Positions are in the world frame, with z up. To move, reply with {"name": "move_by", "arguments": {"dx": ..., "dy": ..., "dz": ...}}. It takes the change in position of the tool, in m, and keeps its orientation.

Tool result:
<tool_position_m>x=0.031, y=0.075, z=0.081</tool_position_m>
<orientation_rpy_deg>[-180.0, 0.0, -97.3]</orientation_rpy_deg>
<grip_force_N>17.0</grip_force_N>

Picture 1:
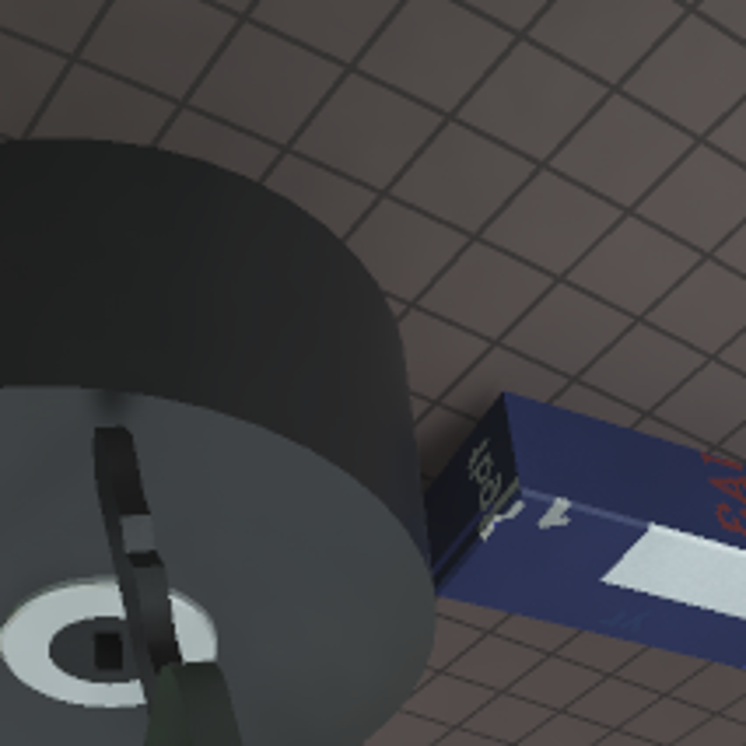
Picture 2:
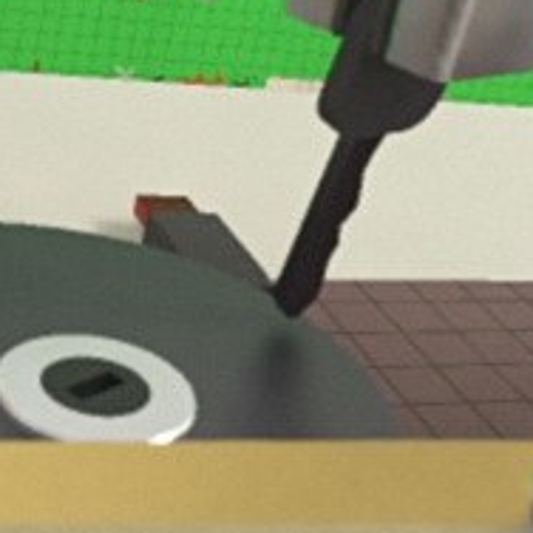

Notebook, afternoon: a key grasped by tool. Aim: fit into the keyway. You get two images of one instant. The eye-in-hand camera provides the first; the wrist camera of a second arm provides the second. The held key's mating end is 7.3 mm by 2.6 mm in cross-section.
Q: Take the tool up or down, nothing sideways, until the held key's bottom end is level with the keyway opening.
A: {"name": "move_by", "arguments": {"dx": 0.000, "dy": 0.000, "dz": 0.000}}

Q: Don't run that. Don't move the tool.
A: {"name": "move_by", "arguments": {"dx": 0.000, "dy": 0.000, "dz": 0.000}}
